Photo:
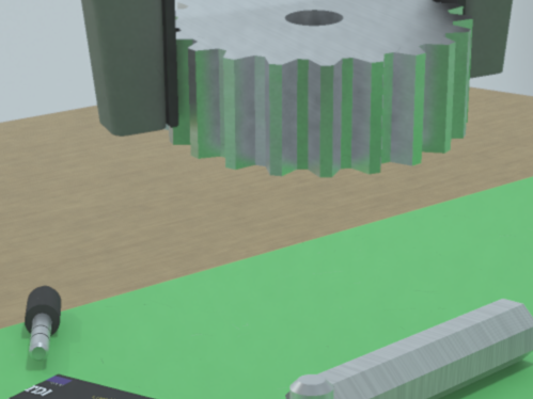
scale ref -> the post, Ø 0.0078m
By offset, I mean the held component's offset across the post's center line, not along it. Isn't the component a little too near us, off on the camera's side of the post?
No

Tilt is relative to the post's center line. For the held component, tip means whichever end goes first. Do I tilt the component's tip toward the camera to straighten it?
Yes.

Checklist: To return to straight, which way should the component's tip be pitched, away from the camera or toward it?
The tip should be pitched 8° toward the camera.

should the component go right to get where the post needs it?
no
